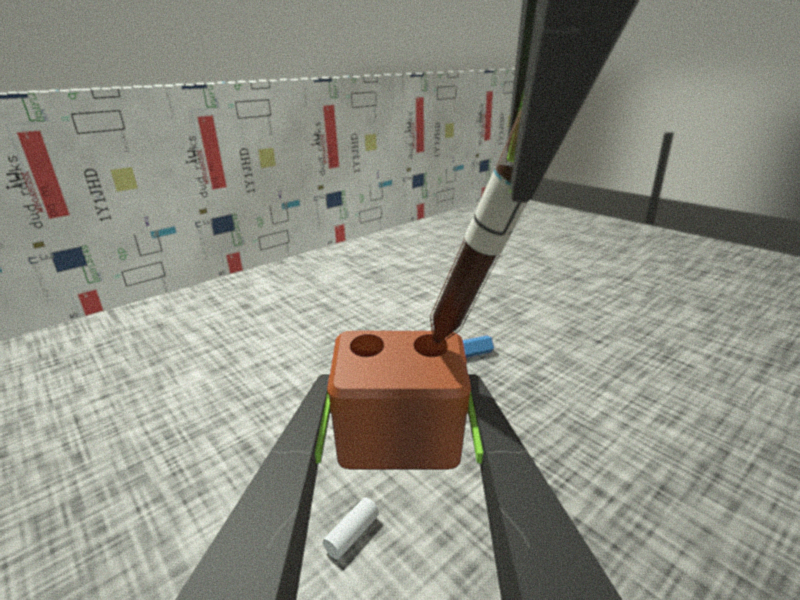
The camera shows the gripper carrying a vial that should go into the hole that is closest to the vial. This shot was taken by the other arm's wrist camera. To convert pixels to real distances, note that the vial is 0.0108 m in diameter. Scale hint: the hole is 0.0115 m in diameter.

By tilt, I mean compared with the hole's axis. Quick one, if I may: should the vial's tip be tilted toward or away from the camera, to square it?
Toward

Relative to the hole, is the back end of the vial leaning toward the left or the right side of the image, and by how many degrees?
Toward the right side, 16 degrees

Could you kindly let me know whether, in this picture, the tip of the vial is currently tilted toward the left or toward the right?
The tip is tilted toward the left.

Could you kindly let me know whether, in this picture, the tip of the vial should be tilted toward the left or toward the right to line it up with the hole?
The tip should be tilted toward the right.

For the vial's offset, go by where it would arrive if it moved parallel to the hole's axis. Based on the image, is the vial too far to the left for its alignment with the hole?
No
